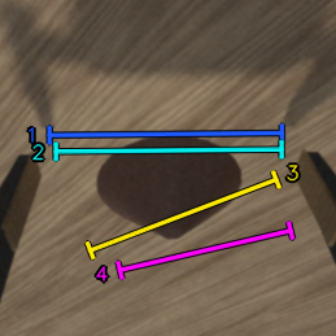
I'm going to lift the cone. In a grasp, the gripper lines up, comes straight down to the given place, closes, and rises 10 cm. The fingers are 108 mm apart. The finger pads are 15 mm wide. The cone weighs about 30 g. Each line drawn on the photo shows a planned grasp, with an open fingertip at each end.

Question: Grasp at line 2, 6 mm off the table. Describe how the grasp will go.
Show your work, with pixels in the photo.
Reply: Open fingertips: [55, 151] and [281, 149]
Way in: clear.
The fingers overlap it by 3 mm from their tips.
They meet a corner or a slope.
That's too steep for friction to hold.
Answer: It slips out as the fingers close.
